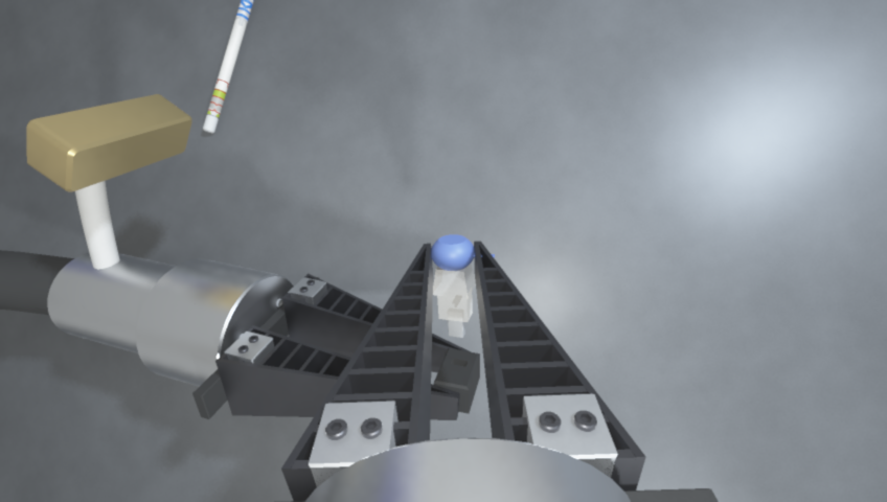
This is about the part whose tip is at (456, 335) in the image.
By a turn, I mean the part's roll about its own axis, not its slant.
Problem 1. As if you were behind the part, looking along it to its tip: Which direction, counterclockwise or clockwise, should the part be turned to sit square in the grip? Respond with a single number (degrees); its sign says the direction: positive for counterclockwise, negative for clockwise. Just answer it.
18
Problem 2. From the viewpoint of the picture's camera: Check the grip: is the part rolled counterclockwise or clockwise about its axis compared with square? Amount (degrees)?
clockwise, 18°
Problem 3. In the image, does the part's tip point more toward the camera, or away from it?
away
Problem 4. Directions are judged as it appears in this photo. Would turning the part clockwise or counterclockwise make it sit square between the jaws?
counterclockwise
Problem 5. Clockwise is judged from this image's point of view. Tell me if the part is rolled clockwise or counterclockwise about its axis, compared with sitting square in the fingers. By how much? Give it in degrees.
clockwise, 18°
